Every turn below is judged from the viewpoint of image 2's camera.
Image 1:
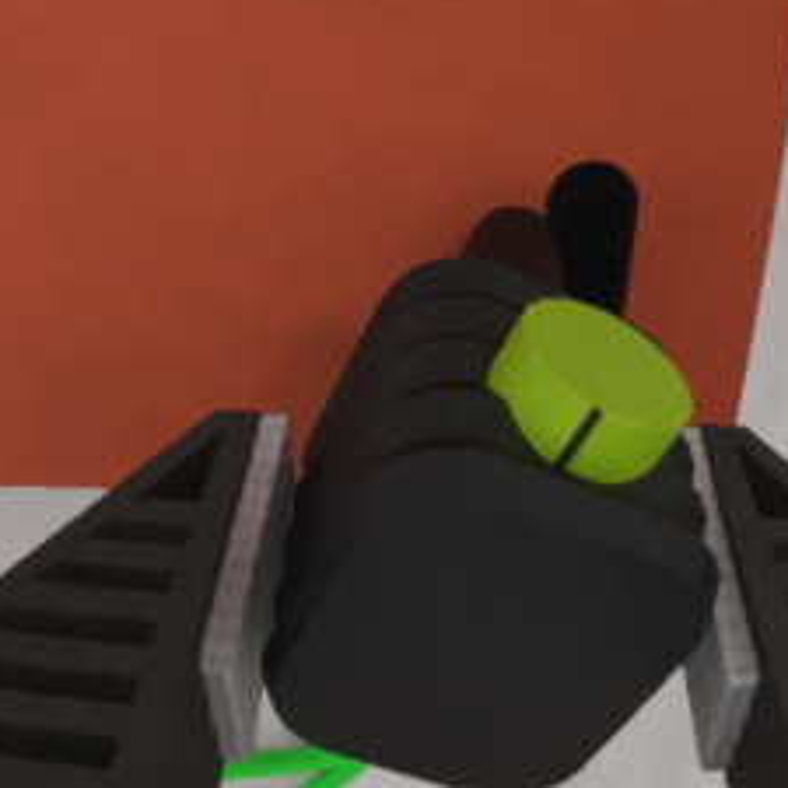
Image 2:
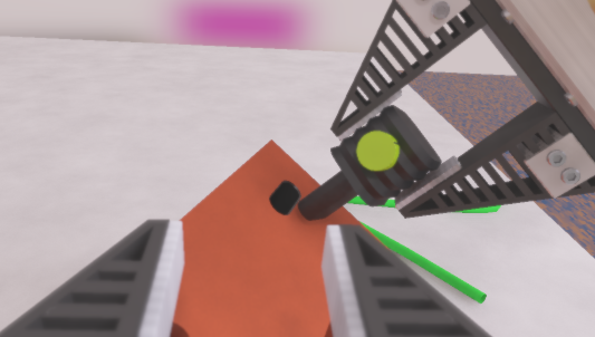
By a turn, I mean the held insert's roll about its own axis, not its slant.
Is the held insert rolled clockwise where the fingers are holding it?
yes
